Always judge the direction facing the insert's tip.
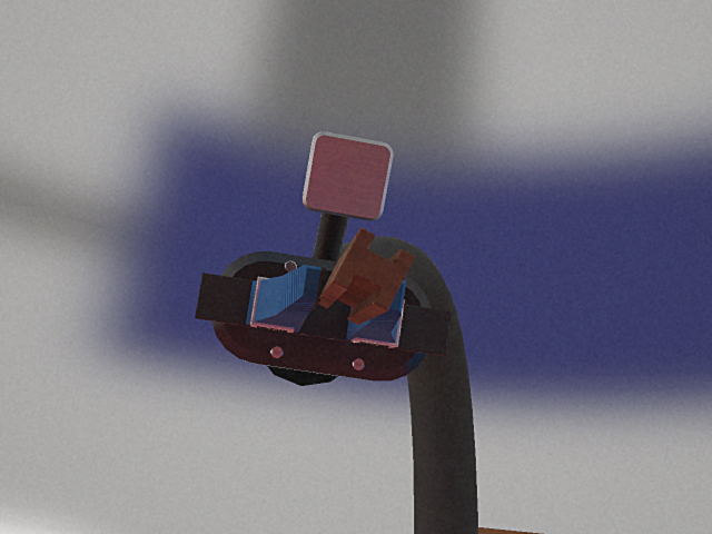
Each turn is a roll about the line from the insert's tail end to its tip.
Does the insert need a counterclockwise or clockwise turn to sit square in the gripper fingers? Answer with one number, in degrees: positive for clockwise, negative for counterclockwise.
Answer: -19
